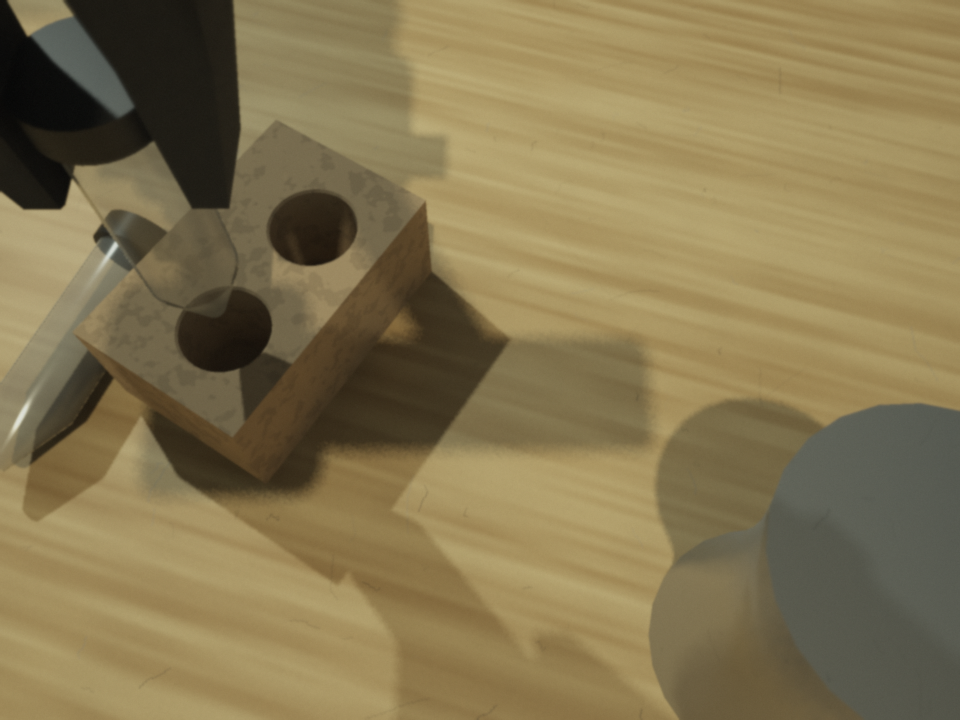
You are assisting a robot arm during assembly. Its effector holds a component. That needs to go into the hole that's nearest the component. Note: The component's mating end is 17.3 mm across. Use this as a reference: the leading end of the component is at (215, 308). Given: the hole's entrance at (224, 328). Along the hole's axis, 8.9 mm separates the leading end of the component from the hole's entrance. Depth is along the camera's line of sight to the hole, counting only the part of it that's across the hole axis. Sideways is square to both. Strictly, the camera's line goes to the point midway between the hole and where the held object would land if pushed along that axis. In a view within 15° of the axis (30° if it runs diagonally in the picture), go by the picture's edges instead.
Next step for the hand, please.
It's lined up and straight, so push it straight in.
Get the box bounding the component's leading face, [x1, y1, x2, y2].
[204, 298, 225, 317]
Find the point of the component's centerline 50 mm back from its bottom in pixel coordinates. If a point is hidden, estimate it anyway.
(121, 143)
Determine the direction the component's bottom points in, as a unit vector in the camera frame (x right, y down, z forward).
[0.00, 0.43, 0.90]
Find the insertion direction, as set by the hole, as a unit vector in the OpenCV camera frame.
[-0.01, 0.43, 0.90]
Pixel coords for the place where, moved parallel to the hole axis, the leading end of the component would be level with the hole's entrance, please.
(226, 328)
